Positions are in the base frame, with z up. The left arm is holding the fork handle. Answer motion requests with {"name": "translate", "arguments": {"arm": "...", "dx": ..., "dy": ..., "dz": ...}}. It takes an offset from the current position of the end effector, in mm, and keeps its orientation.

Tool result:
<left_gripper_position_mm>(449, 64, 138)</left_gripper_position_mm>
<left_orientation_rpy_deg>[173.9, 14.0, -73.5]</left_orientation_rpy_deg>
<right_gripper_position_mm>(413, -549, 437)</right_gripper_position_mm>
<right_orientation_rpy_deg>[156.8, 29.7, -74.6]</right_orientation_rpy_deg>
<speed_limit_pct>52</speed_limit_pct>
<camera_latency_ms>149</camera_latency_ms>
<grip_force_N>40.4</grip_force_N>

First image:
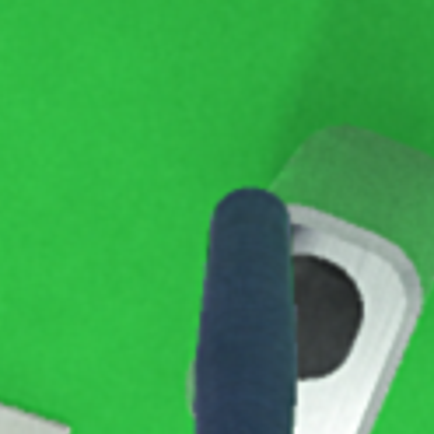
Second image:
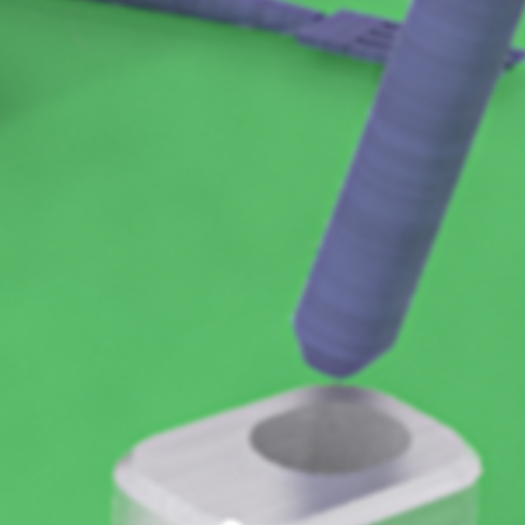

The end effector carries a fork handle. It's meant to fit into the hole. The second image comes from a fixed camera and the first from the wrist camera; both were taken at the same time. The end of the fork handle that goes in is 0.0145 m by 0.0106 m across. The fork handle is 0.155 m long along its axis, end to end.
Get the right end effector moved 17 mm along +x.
{"name": "translate", "arguments": {"arm": "right", "dx": 17, "dy": 0, "dz": 0}}

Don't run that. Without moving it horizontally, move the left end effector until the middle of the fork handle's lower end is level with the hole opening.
{"name": "translate", "arguments": {"arm": "left", "dx": 0, "dy": 0, "dz": -2}}
